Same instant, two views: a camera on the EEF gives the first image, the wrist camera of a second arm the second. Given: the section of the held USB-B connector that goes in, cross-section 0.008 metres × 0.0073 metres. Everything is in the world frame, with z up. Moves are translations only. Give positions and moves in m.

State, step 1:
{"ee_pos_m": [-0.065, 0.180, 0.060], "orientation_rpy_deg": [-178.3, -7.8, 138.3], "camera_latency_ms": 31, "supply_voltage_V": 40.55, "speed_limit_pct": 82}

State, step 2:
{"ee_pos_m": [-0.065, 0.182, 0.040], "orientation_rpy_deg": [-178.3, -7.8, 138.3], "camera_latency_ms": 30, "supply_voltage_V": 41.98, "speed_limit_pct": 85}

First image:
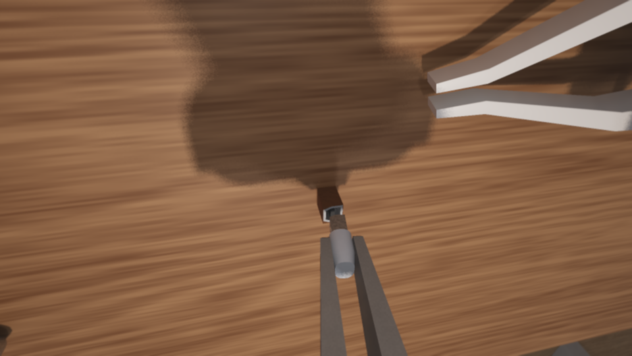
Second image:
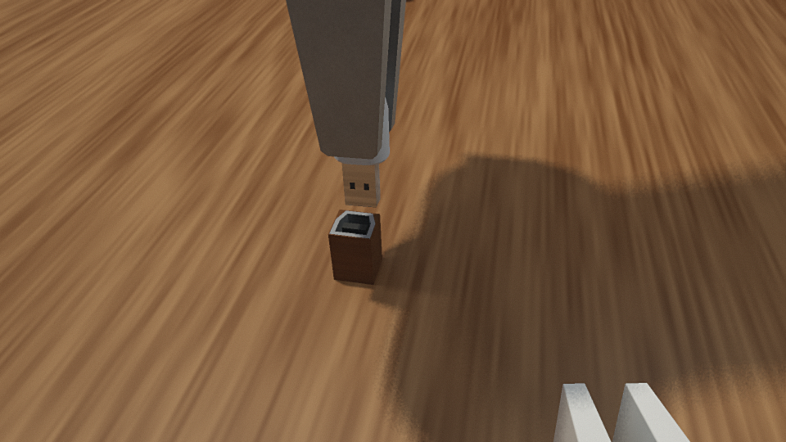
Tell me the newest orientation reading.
[-178.3, -7.8, 138.3]
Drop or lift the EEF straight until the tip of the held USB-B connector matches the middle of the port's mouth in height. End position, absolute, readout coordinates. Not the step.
[-0.065, 0.182, 0.032]
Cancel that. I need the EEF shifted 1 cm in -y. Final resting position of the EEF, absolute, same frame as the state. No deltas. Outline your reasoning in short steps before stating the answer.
Now at [-0.065, 0.182, 0.040]
Move by [0.000, -0.010, 0.000]
x: -0.065 + 0.000 = -0.065
y: 0.182 - 0.010 = 0.172
z: 0.040 + 0.000 = 0.040
=> [-0.065, 0.172, 0.040]
